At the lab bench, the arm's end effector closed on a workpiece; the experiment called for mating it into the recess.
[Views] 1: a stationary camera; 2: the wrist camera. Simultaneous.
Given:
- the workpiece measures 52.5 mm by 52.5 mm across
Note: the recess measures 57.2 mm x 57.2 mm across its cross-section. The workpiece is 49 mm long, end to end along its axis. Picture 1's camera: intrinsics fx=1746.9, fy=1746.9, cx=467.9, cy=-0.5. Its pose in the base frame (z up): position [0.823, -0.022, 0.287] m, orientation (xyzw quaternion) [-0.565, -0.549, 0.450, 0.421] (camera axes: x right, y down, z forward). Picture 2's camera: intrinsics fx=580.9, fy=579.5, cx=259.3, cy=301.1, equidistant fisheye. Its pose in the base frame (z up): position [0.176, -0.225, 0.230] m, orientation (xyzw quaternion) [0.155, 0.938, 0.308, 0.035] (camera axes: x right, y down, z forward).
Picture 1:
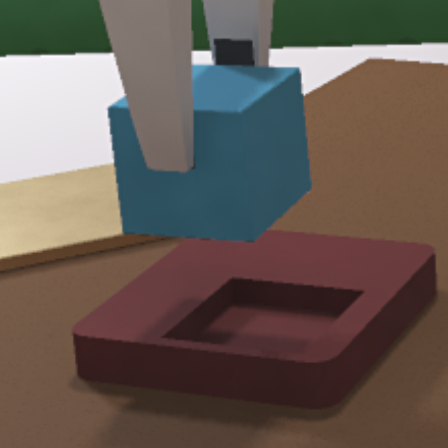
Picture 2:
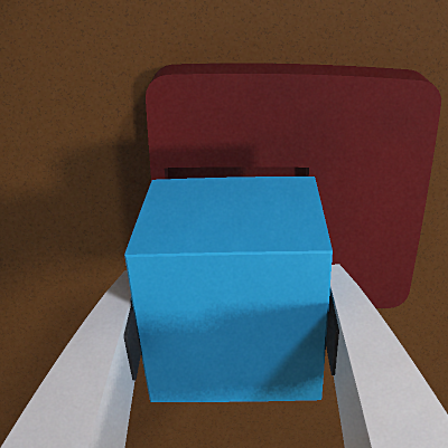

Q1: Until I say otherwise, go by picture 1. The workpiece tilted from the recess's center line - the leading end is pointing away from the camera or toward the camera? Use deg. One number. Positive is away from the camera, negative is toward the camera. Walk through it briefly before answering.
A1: If it were straight, the workpiece would be seen about 70° from end-on
It's seen about 69° from end-on
Its rear end leans 70 - 69 = 1° toward the camera, so its leading end points away from the camera
Answer: 1

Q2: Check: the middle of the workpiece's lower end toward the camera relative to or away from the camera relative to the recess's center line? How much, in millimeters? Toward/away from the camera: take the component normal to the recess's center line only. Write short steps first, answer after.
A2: Picture 1: leading end at [219, 211], recess at [265, 313]
Picture 2: leading end at [235, 246], recess at [236, 230]
Let g be the gap along the axis, d the offset away from picture 1's camera, and s the offset to the right in picture 1
s ≈ -13.7 mm
In picture 1 it looks 39.2 mm out along the axis: 0.92 g + 0.4 d = 39.2
In picture 2 it looks -0.4 mm across the axis (right is positive): 0.87 d + 0.49 s = -0.4
Solving: g = 39.5 mm, d = 7.3 mm
Answer: 7.3 mm away

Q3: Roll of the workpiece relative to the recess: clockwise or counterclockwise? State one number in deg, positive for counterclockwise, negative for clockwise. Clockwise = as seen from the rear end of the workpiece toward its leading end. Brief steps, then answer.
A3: Across its leading end, its midline runs from [156, 207] to [284, 215]
Matched to the recess, that would run from [157, 206] to [283, 215]
So it's rolled about 2° counterclockwise
Answer: 2
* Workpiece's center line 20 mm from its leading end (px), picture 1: [214, 160]
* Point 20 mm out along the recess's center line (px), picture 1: [261, 264]
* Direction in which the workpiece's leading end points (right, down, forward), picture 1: [0.07, 0.96, 0.25]
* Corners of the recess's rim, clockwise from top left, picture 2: [164, 167], [309, 167], [301, 286], [173, 286]
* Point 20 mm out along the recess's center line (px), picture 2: [236, 255]
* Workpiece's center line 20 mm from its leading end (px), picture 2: [234, 278]
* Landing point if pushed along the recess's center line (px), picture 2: [236, 196]
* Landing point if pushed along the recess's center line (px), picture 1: [228, 310]
